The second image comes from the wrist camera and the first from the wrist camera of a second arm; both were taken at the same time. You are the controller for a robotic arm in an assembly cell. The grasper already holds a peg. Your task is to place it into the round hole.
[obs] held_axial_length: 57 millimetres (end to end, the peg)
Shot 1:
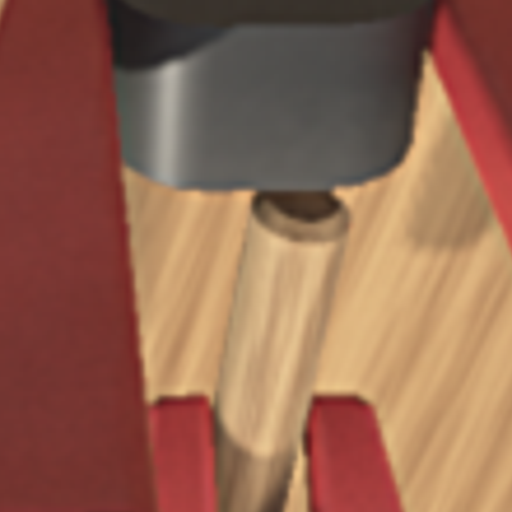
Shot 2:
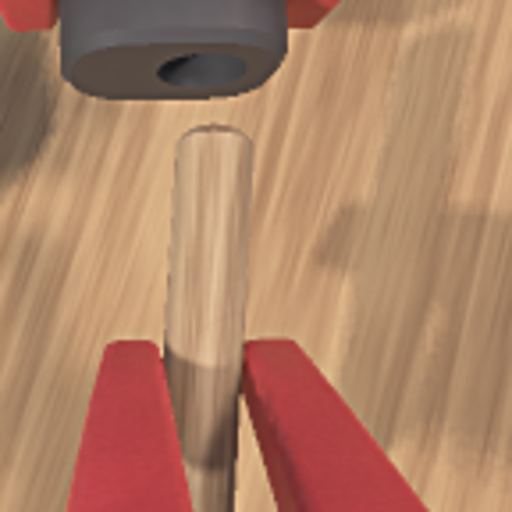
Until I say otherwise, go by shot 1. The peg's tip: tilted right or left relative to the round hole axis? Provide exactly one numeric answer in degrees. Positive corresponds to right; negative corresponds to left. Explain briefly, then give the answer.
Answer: Tip at (303, 199)
30 mm back along its center line: (256, 425)
If it were straight, that would be at (280, 422)
The difference has a component of 23.7 px left
At about 9.77 px/mm, that's 23.7 / 9.77 = 2.4 mm
Its tail end leans asin(2.4 / 30) = 5° that way, so its tip points right
Answer: +5
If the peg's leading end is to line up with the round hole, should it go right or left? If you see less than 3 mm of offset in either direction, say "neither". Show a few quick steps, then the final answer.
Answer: Tip at (303, 199), round hole at (293, 131)
Gap along the axis ≈ 8.0 mm
Pushed straight in, it lands at (310, 132)
Its miss has a component of 16.2 px right
Scale that way ≈ 11.15 px/mm
Offset = 16.2 / 11.15 = 1.5 mm
Answer: neither
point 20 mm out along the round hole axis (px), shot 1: (278, 294)
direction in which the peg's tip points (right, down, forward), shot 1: [0.06, -0.85, -0.52]
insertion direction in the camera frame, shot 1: [-0.02, -0.85, -0.53]
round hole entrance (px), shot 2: (202, 71)
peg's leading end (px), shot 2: (215, 134)
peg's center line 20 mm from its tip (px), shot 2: (206, 295)
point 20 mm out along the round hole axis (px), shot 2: (206, 231)
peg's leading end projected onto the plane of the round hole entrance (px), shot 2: (214, 70)
